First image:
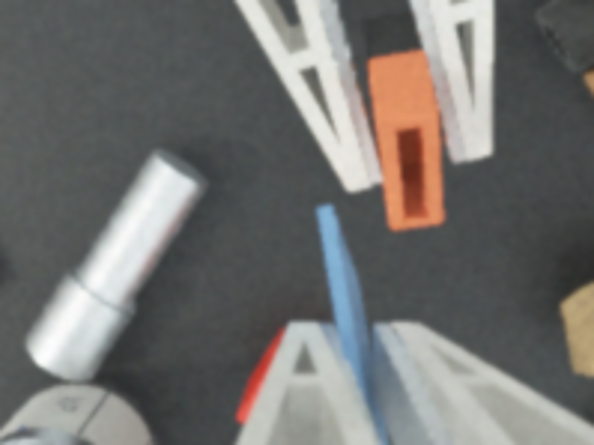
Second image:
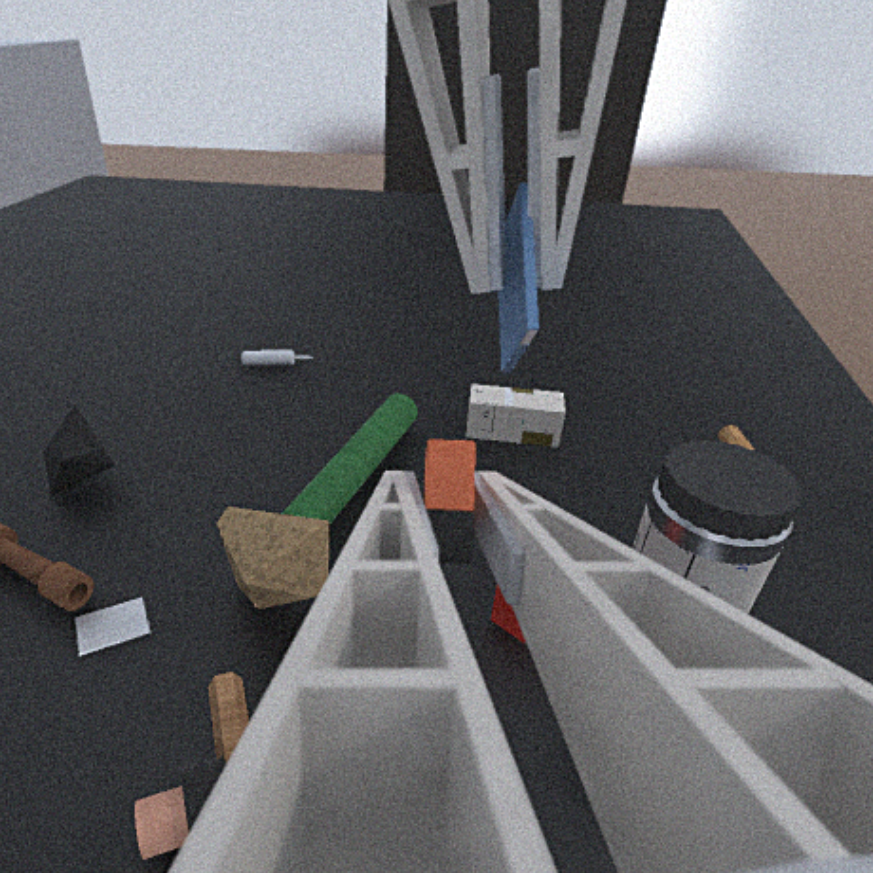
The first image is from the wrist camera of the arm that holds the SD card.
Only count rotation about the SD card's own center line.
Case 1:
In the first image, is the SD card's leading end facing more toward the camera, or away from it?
away
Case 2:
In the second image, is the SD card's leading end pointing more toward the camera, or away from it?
toward
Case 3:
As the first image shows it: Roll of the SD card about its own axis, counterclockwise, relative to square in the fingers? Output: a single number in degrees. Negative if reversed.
+17
